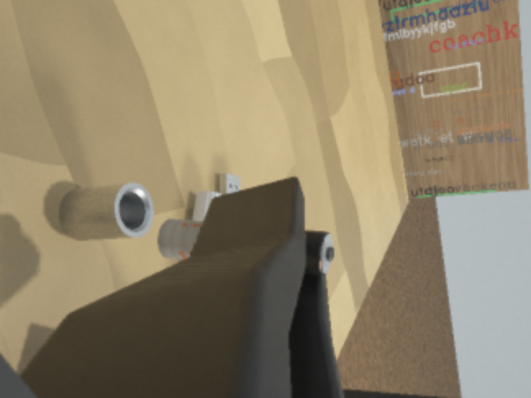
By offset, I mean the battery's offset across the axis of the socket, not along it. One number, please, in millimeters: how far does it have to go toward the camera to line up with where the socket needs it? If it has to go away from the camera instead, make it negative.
-15.6 mm

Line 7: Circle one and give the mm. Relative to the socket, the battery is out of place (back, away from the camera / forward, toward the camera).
Forward, toward the camera, 15.6 mm

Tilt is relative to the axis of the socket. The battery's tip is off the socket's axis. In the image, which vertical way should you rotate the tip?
Down

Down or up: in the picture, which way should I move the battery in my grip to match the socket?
up

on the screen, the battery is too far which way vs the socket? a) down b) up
a

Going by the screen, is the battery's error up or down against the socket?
The error is down on the screen.

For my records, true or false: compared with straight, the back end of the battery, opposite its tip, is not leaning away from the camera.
False
